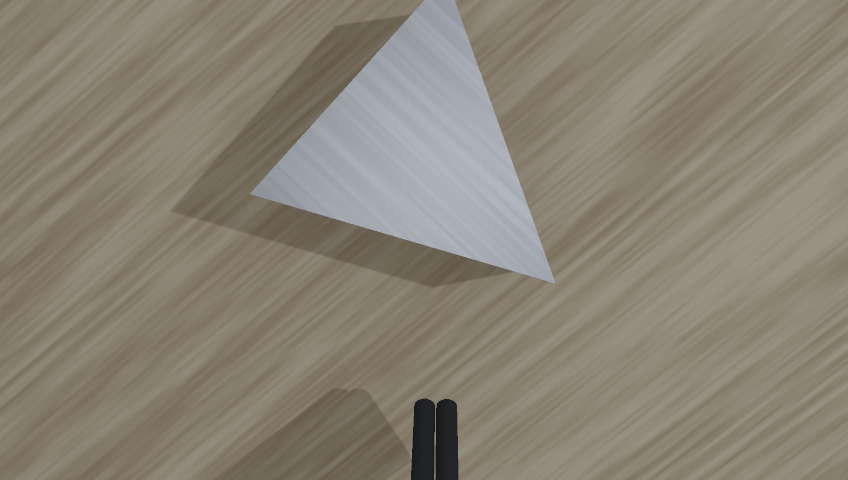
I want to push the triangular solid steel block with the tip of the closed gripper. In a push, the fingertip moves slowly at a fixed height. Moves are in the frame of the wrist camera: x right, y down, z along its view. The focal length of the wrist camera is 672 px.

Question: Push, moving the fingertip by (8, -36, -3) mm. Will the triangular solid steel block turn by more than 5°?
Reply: Yes.

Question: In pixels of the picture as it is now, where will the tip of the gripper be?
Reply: (483, 223)
